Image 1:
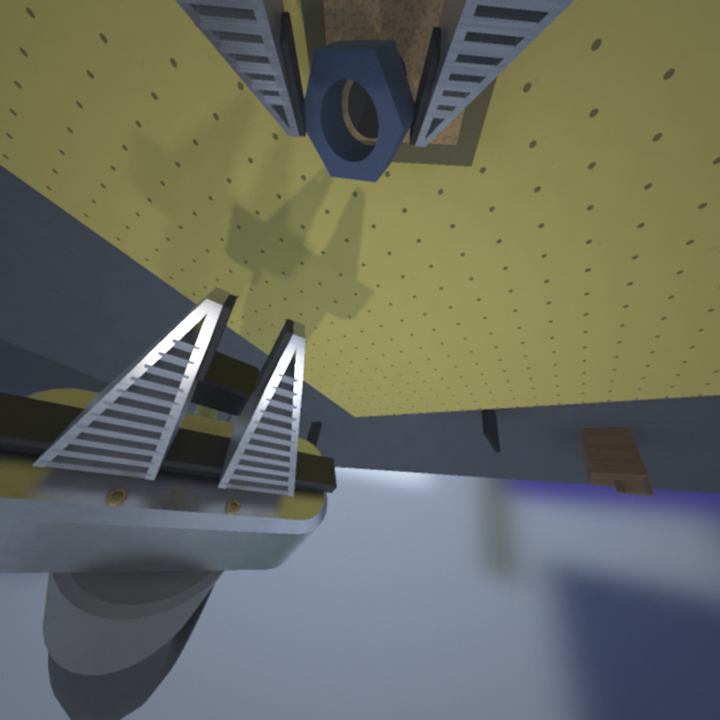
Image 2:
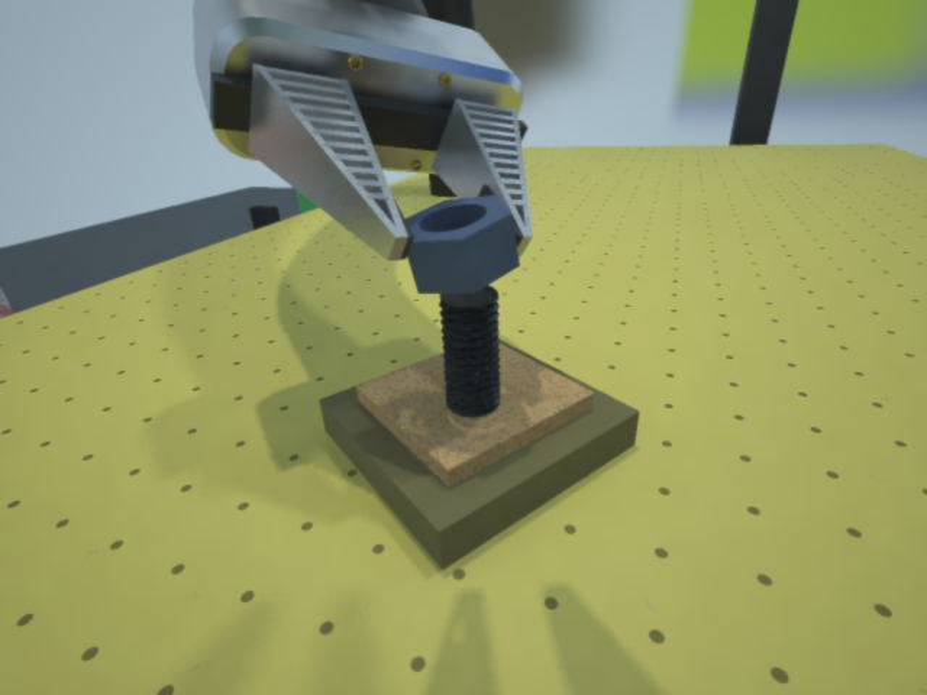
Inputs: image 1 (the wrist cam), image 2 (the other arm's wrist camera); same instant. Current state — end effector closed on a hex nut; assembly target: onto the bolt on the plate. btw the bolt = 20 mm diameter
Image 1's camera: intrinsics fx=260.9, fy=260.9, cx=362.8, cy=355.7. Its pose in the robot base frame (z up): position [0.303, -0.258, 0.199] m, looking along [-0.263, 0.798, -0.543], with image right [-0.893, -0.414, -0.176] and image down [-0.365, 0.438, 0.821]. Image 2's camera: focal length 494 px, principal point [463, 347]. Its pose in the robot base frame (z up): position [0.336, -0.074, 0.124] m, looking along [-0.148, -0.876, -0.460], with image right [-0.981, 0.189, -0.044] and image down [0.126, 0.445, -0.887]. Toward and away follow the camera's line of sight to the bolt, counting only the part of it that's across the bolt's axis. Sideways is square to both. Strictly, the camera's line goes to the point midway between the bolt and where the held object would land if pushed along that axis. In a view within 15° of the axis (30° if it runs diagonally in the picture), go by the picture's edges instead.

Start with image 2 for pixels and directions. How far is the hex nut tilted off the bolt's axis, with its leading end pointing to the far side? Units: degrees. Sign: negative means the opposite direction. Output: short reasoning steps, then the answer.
If it were straight, the hex nut would be seen about 72° from end-on
It's seen about 65° from end-on
Its rear end leans 72 - 65 = 7° to the near side, so its leading end points to the far side
Answer: 7
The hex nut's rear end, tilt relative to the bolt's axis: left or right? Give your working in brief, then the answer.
Leading end at [464, 268]
10 mm back along its center line: [457, 239]
If it were straight, that would be at [463, 237]
The difference has a component of 5.4 px left
At about 3.24 px/mm, that's 5.4 / 3.24 = 1.7 mm
Its rear end leans asin(1.7 / 10) = 10° that way, so its leading end points right
Answer: left
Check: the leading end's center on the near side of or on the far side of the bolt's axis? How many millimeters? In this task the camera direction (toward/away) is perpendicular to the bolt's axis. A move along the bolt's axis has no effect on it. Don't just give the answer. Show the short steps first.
Image 2: leading end at [464, 268], bolt at [468, 292]
Image 1: leading end at [368, 109], bolt at [372, 107]
Let g be the gap along the axis, d the offset away from image 2's camera, and s the offset to the right in image 2
s ≈ -1.0 mm
In image 2 it looks 7.8 mm out along the axis: 0.93 g + 0.36 d = 7.8
In image 1 it looks 1.2 mm out along the axis: 0.27 g - 0.96 d + 0.03 s = 1.2
Solving: g = 8.0 mm, d = 1.0 mm
Answer: 1.0 mm to the far side
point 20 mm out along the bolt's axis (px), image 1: [362, 125]
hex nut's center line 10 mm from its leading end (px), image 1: [357, 118]
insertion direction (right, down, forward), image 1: [0.18, -0.82, 0.54]
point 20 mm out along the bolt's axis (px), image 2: [466, 231]
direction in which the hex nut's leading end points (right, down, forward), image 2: [0.21, 0.80, 0.56]
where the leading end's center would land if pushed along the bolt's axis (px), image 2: [465, 291]
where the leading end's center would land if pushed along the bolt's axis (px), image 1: [371, 102]
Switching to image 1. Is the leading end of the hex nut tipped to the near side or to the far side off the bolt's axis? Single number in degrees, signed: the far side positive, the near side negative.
-7
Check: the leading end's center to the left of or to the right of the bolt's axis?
left
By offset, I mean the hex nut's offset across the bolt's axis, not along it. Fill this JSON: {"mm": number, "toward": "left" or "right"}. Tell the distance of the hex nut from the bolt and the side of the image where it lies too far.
{"mm": 1.0, "toward": "left"}
